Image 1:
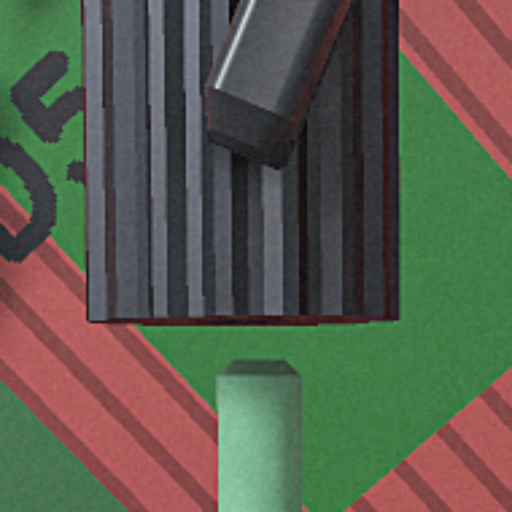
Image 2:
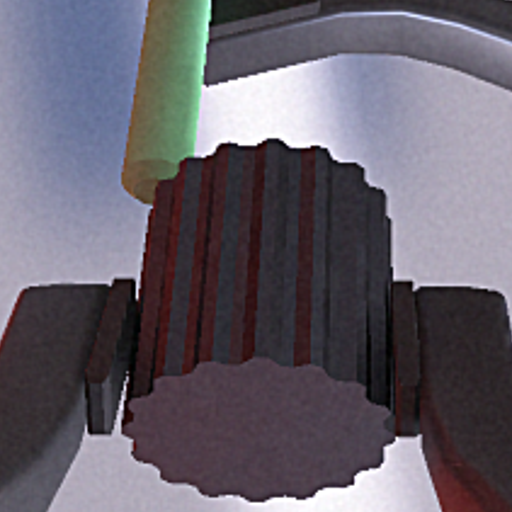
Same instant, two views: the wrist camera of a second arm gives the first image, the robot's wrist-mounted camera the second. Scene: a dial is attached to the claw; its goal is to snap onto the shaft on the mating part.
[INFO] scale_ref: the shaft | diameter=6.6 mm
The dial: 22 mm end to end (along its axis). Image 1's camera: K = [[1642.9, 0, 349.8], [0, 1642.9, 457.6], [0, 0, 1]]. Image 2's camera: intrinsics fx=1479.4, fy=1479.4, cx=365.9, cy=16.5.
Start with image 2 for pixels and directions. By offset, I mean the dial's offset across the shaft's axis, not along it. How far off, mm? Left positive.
-10.9 mm

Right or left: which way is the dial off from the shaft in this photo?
It's off to the right.

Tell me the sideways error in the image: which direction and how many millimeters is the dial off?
Right, 10.9 mm
